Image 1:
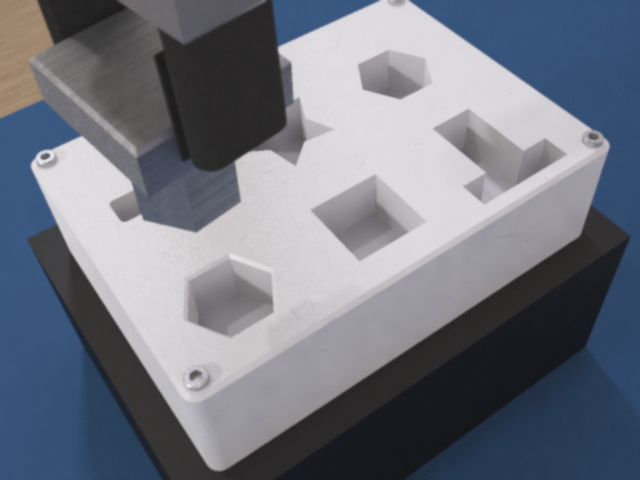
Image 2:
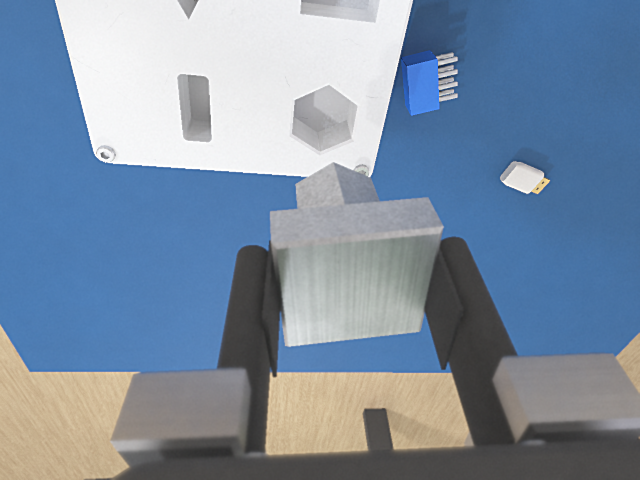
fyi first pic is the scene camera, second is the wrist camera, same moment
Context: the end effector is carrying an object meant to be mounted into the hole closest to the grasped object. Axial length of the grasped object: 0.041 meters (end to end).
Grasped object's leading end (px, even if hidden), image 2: (333, 197)
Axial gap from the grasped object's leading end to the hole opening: 45.7 mm
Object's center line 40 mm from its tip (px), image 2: (356, 293)
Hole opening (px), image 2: (324, 121)
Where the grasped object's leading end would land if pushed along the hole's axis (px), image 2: (323, 131)
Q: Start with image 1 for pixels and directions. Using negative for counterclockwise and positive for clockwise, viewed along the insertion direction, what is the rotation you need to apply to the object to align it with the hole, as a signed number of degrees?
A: +8°
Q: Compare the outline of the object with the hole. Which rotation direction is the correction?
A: Clockwise
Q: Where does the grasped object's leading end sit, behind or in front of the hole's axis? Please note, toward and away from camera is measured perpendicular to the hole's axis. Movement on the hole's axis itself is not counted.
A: In front
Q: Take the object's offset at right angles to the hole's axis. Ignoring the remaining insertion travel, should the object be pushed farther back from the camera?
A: Yes.
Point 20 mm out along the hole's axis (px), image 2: (328, 145)
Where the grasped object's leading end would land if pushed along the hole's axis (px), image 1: (217, 301)
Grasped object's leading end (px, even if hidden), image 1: (189, 191)
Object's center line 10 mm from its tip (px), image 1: (182, 163)
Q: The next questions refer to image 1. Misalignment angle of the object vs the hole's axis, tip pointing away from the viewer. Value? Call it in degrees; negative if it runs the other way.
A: 3
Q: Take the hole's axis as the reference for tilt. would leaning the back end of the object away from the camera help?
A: yes
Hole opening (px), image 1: (230, 294)
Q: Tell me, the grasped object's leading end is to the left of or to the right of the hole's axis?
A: Left
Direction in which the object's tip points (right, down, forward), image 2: [-0.11, -0.65, 0.75]
